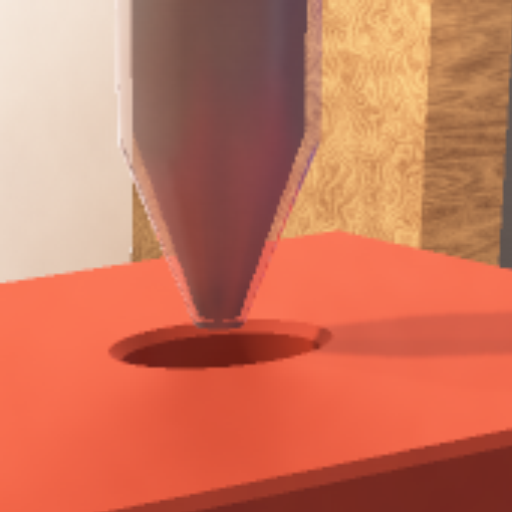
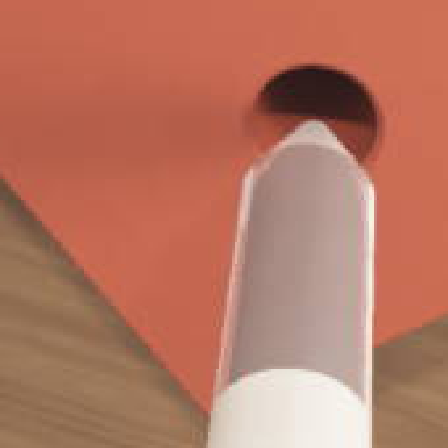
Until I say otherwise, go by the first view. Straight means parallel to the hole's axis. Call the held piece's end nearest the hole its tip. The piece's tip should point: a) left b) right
b
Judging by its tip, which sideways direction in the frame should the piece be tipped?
Right
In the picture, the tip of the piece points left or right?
left
